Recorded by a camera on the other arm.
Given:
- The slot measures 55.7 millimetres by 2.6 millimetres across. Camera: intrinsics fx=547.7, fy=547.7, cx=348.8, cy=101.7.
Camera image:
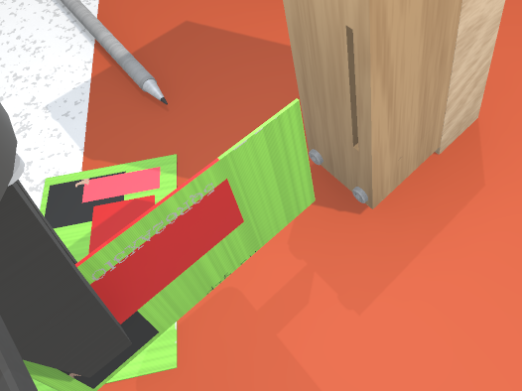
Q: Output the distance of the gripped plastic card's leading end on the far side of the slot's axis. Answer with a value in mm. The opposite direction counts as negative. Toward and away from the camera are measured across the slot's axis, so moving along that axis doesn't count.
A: 10.1
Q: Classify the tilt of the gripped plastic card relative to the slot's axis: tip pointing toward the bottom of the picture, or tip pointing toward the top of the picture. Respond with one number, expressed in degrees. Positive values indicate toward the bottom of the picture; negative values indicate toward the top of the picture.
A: 0
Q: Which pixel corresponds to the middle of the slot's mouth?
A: (353, 96)
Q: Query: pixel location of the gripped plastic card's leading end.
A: (307, 155)
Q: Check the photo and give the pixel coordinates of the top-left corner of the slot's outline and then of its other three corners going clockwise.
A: (345, 24), (352, 29), (358, 151), (353, 146)
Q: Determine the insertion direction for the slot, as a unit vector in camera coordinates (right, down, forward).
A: [0.71, -0.56, 0.42]
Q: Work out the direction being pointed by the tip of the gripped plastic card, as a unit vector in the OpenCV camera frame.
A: [0.71, -0.56, 0.42]
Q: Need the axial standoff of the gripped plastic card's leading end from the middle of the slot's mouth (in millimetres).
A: 19.3 mm
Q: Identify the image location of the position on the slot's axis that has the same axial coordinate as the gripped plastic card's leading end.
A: (304, 134)
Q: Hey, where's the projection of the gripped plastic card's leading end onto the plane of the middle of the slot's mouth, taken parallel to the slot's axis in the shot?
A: (353, 118)
